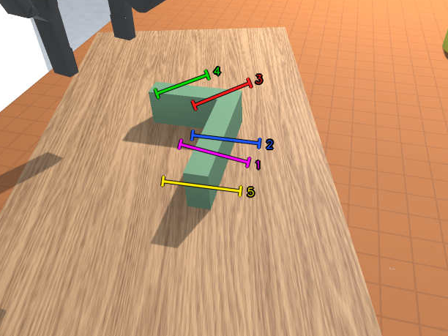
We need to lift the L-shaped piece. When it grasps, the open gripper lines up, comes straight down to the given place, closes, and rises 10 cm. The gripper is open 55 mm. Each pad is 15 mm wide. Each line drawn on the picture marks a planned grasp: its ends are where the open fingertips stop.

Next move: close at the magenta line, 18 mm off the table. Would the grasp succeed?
Yes
